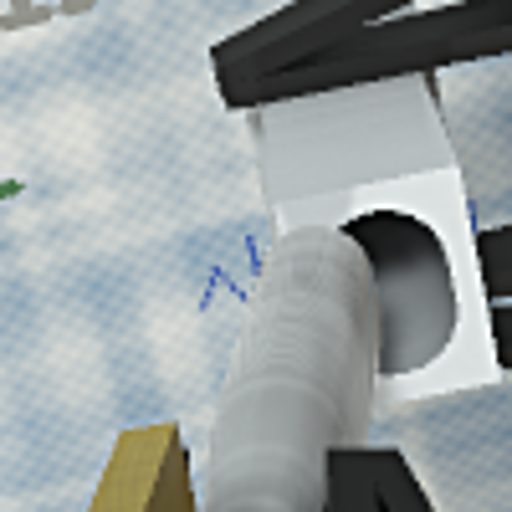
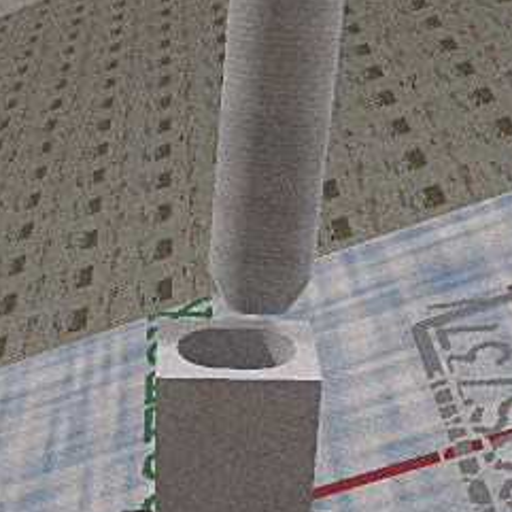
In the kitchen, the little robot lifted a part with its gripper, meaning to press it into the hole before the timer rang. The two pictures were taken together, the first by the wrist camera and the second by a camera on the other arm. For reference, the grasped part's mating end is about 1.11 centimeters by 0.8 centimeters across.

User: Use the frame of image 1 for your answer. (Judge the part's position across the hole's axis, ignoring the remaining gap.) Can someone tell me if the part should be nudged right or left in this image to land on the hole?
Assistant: It should be nudged right.
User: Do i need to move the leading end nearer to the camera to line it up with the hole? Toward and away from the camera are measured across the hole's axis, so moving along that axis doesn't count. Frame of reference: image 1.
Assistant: no
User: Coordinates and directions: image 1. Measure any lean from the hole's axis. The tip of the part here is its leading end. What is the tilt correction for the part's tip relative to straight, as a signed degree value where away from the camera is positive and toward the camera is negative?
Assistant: -3°
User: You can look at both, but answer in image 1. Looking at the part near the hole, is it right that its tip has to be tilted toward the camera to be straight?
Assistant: Yes
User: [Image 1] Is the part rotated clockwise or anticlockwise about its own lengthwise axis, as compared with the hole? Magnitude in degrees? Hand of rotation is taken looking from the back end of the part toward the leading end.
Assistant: anticlockwise, 1°
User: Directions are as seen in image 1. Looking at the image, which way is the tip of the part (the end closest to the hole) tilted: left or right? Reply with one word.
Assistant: right
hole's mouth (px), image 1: (388, 293)
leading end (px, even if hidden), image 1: (323, 286)
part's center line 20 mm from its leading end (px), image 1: (305, 370)
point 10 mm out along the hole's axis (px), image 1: (399, 336)
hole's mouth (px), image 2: (236, 347)
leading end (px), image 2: (257, 307)
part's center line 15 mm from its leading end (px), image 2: (270, 169)
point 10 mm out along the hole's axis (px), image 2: (239, 259)
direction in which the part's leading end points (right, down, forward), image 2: [-0.06, 0.92, 0.39]
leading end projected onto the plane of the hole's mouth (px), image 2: (256, 329)
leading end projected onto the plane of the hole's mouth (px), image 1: (321, 276)
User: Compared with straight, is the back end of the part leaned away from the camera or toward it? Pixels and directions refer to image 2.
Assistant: Away from the camera
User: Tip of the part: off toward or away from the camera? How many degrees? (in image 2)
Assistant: Toward, 6°
